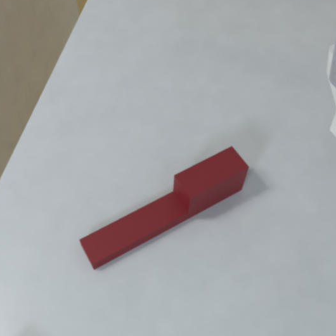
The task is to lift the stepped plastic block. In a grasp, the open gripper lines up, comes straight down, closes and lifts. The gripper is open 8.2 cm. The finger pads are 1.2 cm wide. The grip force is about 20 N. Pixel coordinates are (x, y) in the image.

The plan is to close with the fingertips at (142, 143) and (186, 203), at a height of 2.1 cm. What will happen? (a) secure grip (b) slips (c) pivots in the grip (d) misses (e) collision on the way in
e
